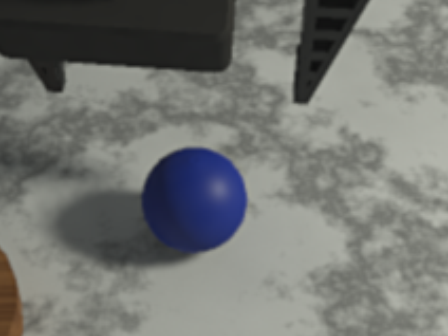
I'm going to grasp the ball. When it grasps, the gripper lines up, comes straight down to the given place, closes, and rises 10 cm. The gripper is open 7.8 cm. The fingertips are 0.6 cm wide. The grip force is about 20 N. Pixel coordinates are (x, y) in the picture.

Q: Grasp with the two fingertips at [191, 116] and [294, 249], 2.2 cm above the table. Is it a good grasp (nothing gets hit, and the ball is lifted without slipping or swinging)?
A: No
